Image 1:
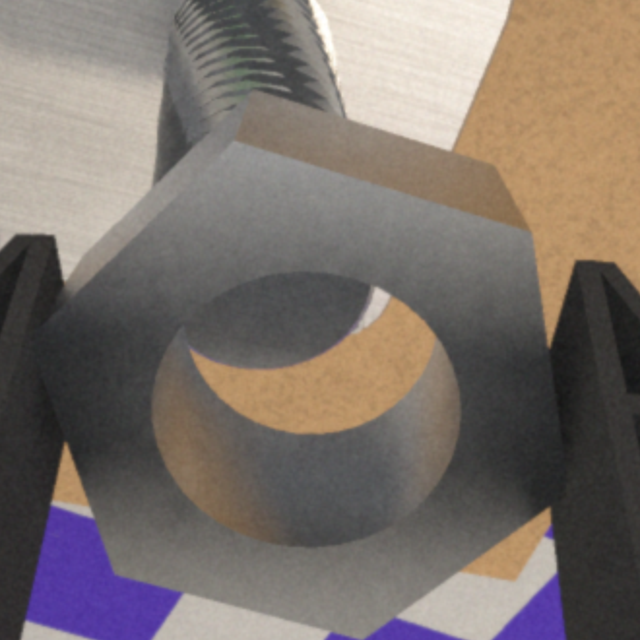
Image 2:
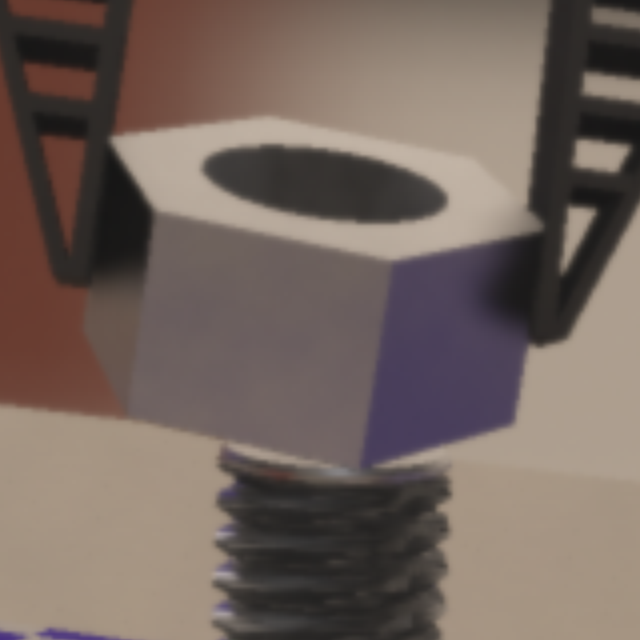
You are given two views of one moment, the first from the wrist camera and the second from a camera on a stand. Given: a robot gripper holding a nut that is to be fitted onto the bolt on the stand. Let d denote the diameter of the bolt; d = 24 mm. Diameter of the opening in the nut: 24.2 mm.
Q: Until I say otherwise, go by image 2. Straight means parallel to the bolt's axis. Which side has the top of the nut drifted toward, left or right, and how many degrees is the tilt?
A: Right, 6°
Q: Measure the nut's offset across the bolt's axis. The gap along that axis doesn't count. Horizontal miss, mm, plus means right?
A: -4.4 mm
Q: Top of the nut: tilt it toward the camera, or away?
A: Away
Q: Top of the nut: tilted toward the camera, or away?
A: Toward
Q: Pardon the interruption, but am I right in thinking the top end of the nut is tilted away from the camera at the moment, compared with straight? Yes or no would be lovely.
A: No
